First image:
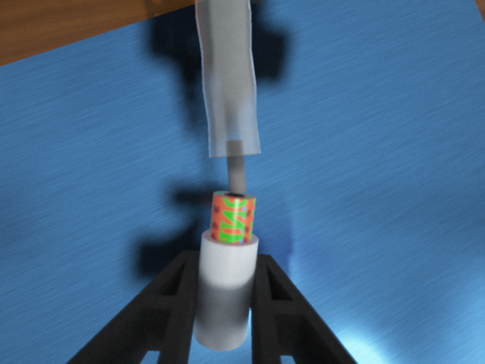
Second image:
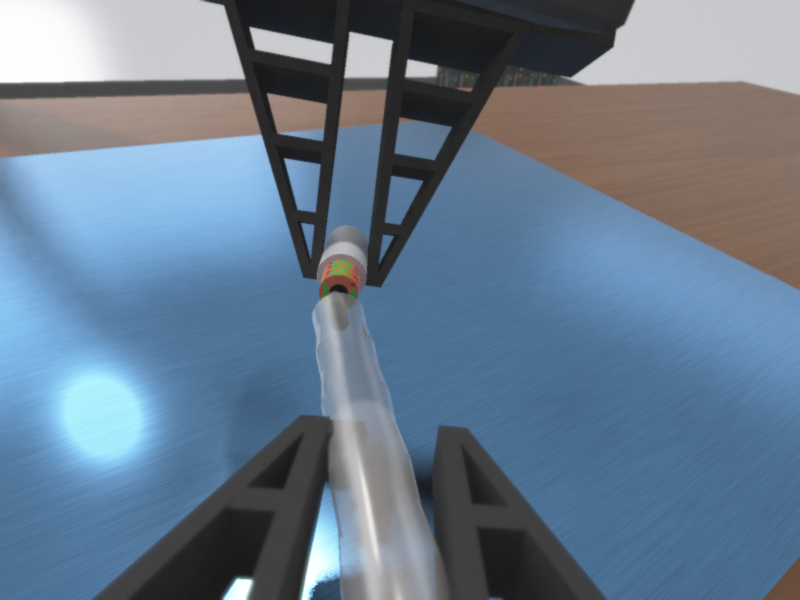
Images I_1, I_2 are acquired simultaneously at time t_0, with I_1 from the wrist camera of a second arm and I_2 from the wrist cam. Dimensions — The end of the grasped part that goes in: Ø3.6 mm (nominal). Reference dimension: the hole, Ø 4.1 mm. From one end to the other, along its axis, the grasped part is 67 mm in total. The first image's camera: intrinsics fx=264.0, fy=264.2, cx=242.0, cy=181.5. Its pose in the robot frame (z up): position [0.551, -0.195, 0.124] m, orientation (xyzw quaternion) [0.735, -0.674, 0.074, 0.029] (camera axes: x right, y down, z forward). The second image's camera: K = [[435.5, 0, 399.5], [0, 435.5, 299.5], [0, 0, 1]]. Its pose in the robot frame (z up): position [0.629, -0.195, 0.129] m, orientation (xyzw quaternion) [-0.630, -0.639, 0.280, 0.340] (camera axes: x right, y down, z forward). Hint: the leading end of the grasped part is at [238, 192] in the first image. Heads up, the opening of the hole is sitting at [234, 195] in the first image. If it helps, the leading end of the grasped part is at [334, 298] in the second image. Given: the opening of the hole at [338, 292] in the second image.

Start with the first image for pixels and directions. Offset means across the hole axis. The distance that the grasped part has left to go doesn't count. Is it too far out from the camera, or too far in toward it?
Too far out from the camera, 1.3 mm.

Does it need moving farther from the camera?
No.

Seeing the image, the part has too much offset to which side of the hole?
The right

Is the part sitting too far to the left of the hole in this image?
No

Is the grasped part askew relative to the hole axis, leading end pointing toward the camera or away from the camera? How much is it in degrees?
Away, 1°

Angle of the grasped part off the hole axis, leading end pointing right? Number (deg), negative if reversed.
11

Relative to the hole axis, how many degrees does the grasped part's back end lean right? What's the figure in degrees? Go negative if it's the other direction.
-11
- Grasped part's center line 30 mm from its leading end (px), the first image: [225, 40]
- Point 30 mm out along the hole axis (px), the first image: [251, 40]
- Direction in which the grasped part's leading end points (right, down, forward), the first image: [0.08, 0.99, 0.13]
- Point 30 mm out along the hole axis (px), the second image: [322, 376]
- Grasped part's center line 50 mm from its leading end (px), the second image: [374, 489]
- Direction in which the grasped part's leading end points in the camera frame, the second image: [-0.22, -0.47, 0.86]
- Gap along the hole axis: 0.5 mm
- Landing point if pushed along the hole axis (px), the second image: [335, 297]
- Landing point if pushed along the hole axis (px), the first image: [237, 194]
